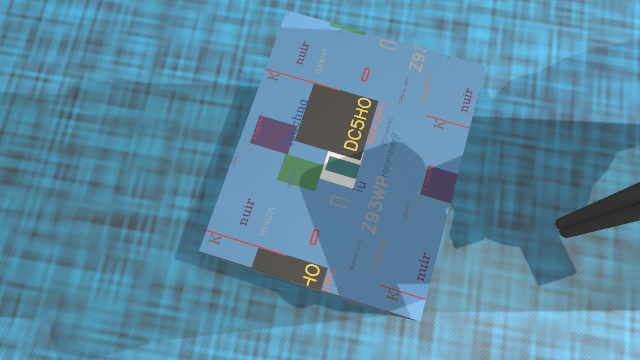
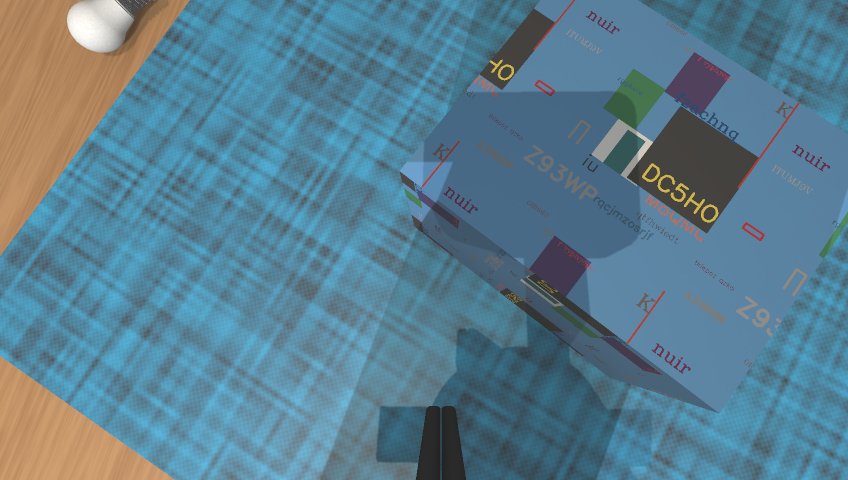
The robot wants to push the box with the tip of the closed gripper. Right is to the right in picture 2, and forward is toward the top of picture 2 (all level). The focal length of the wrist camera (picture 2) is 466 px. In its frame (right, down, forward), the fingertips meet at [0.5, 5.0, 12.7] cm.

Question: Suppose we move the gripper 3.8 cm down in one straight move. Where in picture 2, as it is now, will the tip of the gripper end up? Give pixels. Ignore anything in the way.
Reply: [440, 400]

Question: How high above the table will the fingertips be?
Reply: 3.0 cm

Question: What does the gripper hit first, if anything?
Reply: Nothing

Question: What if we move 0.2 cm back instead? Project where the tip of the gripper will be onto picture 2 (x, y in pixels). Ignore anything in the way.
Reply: [440, 433]

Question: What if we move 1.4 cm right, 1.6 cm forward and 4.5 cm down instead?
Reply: [478, 352]

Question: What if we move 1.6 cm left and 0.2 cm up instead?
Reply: [381, 425]

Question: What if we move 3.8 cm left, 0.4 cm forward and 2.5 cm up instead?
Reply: [271, 426]
